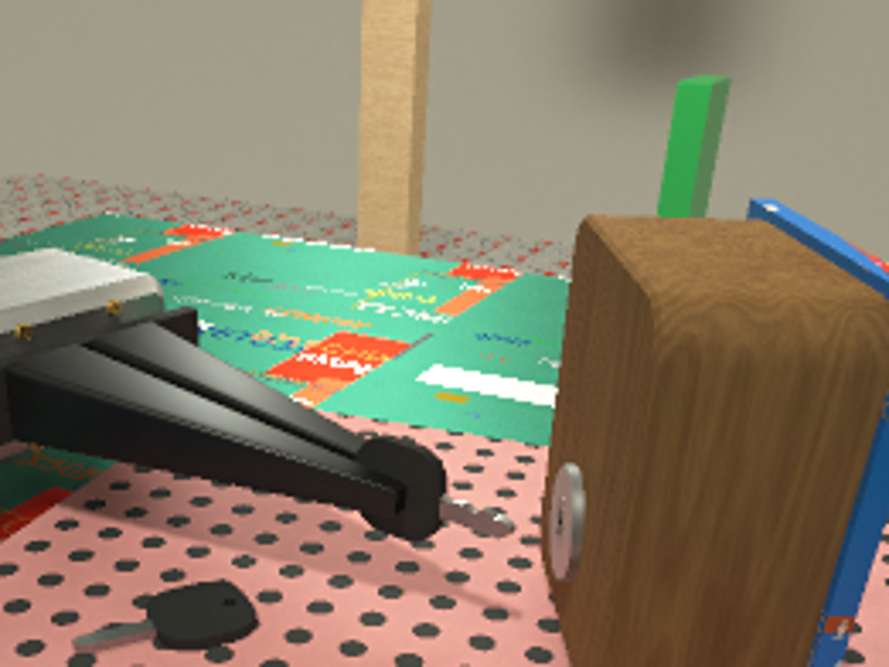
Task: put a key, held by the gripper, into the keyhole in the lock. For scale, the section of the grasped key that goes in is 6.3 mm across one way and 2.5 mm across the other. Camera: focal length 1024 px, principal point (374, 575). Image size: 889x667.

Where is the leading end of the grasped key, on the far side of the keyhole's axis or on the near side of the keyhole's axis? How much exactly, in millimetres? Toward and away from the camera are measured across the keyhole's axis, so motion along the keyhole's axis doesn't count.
Hard to tell from this view: somewhere between 13.0 mm to the near side and 6.0 mm to the far side. A closer look or another angle would help.

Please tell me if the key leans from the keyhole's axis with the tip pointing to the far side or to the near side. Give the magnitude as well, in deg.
Unclear from this view: probably between 49.0° to the near side and 19.0° to the near side. I'd look again from closer, or from another side.

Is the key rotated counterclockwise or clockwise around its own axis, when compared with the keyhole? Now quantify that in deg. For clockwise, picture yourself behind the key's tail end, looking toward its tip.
Unclear from this view: probably between 38.0° clockwise and 21.0° counterclockwise. I'd look again from closer, or from another side.

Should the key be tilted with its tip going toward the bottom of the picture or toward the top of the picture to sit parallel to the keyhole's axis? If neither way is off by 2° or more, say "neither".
up

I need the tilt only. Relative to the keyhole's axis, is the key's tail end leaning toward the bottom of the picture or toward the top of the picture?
up

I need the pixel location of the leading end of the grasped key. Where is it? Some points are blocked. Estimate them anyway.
(513, 529)

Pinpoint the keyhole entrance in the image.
(560, 523)

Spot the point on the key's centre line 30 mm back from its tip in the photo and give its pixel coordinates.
(407, 491)

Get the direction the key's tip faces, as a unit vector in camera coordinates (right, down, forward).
[0.82, 0.34, -0.46]

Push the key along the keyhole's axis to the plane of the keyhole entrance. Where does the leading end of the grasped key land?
(562, 531)

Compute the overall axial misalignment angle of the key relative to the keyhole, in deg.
34.4°
